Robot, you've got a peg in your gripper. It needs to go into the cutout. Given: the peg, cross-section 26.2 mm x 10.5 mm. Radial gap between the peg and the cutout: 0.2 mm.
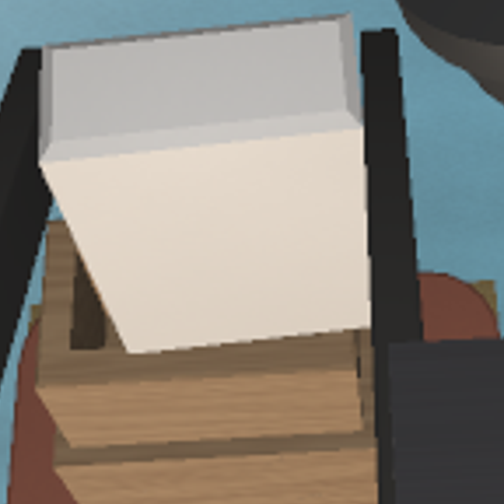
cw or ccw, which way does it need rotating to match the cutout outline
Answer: cw
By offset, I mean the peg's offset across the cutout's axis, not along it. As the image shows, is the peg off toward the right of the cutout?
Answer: Yes
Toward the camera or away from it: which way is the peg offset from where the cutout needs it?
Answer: Toward
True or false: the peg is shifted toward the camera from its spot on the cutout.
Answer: True
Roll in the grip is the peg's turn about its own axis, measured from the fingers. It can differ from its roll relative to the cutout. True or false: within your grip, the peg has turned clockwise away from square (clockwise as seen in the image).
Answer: False
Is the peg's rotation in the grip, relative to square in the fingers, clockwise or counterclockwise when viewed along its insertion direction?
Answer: Counterclockwise
